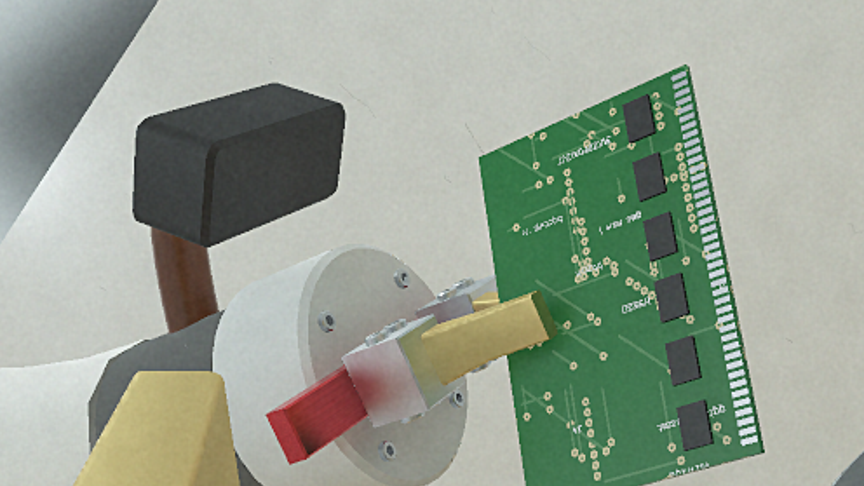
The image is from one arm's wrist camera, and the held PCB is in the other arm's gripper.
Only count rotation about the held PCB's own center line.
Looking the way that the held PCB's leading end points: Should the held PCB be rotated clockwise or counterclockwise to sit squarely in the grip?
Clockwise
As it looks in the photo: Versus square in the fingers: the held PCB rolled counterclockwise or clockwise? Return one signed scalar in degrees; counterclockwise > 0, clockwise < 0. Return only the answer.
-30
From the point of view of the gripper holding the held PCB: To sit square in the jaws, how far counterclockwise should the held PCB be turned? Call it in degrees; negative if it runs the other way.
-30
